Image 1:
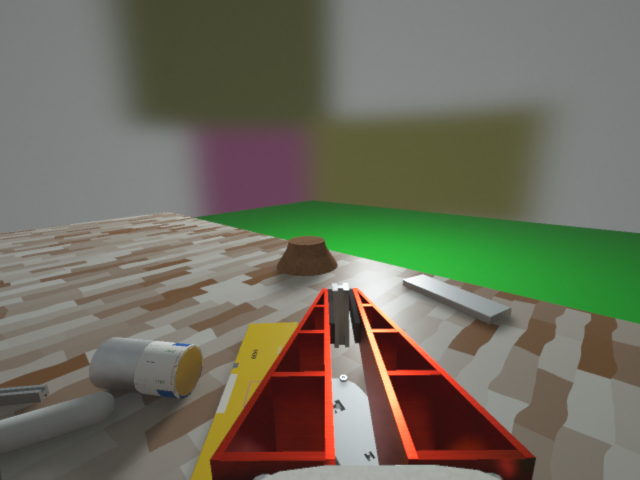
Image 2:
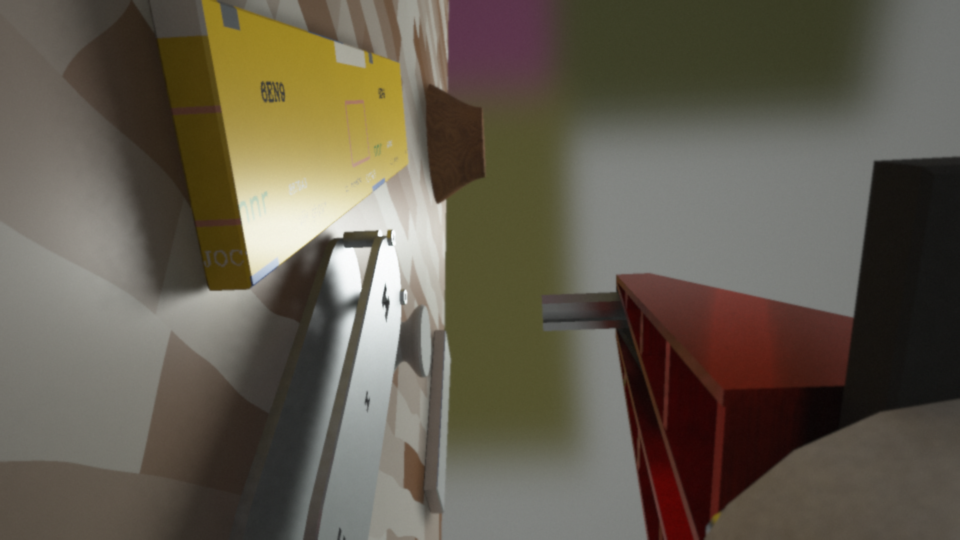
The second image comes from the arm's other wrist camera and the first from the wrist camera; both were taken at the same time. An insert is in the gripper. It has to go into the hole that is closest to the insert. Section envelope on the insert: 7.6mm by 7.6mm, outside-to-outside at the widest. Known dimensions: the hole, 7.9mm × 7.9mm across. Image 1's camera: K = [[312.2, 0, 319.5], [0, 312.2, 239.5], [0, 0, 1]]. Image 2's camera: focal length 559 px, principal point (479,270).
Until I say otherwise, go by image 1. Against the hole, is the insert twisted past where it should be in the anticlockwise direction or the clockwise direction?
clockwise
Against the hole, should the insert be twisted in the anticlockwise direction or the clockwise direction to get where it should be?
anticlockwise
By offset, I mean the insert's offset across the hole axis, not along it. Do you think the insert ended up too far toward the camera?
Yes
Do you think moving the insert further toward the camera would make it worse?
Yes
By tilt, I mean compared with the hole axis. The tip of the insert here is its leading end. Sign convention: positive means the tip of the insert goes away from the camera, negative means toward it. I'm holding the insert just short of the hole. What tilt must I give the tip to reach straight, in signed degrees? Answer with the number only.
-4
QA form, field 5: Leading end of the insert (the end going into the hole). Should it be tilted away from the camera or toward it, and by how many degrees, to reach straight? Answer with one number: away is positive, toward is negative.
-4°
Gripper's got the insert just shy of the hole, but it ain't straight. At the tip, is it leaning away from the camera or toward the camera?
Away
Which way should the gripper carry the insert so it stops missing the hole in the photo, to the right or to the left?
It should carry it to the left.
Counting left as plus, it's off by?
-3.2 mm
